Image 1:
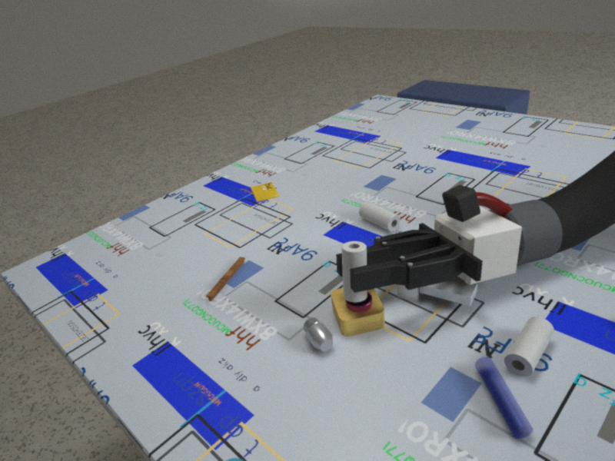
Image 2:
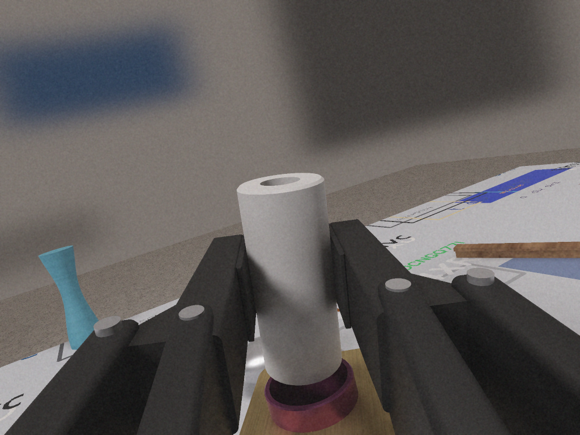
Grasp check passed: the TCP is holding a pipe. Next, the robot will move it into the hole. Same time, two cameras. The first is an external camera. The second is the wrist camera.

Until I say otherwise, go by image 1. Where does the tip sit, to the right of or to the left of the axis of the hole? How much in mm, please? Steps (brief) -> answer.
Tip at [355, 295], hole at [358, 297]
Gap along the axis ≈ 4.6 mm
Pushed straight in, it lands at [355, 299]
Its miss has a component of 3.4 px to the left
Scale that way ≈ 0.97 px/mm
Offset = 3.4 / 0.97 = 3.5 mm
Answer: left, 3.5 mm
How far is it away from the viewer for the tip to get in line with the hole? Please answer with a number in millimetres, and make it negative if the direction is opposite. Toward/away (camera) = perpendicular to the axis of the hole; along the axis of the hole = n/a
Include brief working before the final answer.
Image 1: tip at [355, 295], hole at [358, 297]
Image 2: tip at [303, 358], hole at [308, 378]
Let g be the gap along the axis, d the offset away from image 1's camera, and s the offset to the right in image 1
s ≈ -3.5 mm
In image 1 it looks 2.4 mm out along the axis: 0.76 g + 0.65 d = 2.4
In image 2 it looks 5.9 mm out along the axis: 0.85 g - 0.23 d - 0.47 s = 5.9
Solving: g = 4.6 mm, d = -1.6 mm
Answer: 1.6
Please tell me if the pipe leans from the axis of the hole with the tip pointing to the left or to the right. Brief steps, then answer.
Tip at [355, 295]
50 mm back along its center line: [354, 252]
If it were straight, that would be at [351, 256]
The difference has a component of 2.7 px to the right
At about 1.02 px/mm, that's 2.7 / 1.02 = 2.6 mm
Its rear end leans asin(2.6 / 50) = 3° that way, so its tip points to the left
Answer: left
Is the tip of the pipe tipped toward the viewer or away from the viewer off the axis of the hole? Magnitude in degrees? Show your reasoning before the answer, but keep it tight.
Tip at [355, 295]
50 mm back along its center line: [354, 252]
If it were straight, that would be at [351, 256]
The difference has a component of 4.4 px away from the viewer
At about 0.59 px/mm, that's 4.4 / 0.59 = 7.5 mm
Its rear end leans asin(7.5 / 50) = 9° that way, so its tip points toward the viewer
Answer: toward, 9°
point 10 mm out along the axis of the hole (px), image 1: [358, 290]
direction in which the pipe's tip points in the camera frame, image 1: [0.06, 0.91, 0.40]
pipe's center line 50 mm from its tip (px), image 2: [283, 205]
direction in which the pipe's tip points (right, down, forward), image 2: [0.12, 0.96, 0.27]
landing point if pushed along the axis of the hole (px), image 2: [306, 371]
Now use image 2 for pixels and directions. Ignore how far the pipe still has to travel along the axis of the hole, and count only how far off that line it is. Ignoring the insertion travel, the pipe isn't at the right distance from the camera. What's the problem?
It's too far from the camera.
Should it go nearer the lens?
Yes
